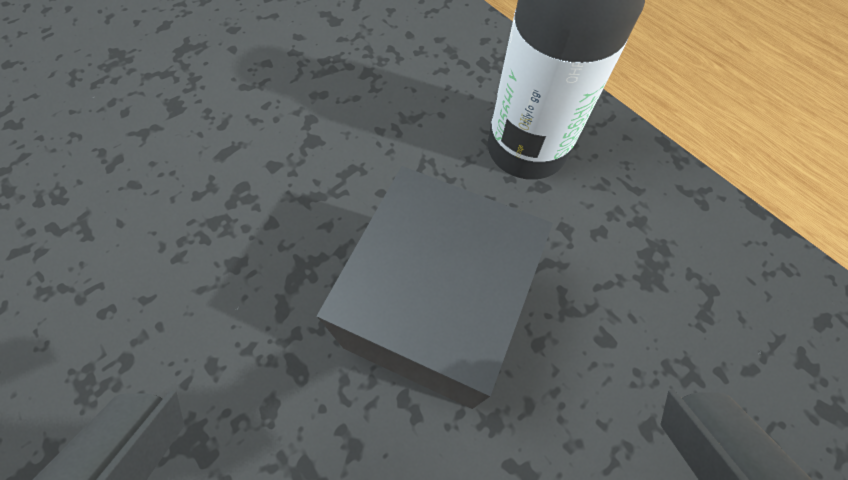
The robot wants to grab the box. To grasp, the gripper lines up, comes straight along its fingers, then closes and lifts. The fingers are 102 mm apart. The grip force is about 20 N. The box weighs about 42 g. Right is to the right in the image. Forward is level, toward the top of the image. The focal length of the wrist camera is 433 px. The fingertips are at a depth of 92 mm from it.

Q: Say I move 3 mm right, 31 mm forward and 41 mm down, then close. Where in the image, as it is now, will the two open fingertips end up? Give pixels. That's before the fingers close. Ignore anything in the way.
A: (275, 317) and (586, 316)

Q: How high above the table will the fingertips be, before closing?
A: 38 mm

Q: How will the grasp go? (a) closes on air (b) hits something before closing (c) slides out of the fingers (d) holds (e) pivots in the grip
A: d

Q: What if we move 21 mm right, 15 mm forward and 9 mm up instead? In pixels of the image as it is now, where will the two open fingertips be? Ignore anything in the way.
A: (278, 325) and (770, 324)

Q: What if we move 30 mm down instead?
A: (237, 416) and (607, 415)

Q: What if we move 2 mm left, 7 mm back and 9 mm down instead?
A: (183, 445) and (639, 444)

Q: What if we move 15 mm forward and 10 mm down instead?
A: (215, 344) and (629, 343)
